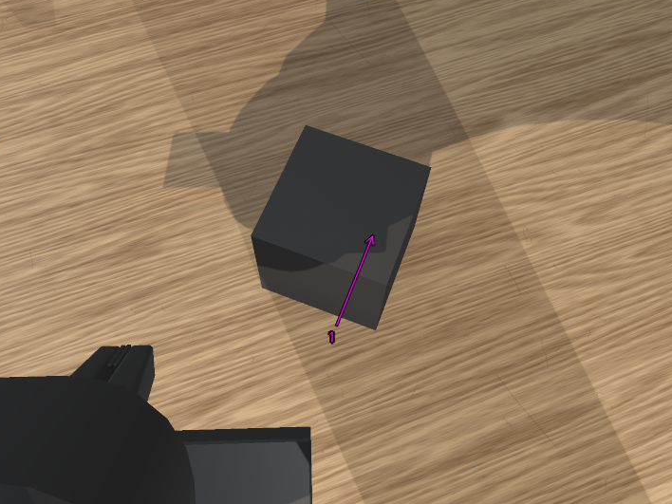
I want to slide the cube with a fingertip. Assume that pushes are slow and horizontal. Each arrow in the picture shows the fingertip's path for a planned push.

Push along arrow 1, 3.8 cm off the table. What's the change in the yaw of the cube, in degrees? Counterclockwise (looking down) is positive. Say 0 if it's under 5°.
32
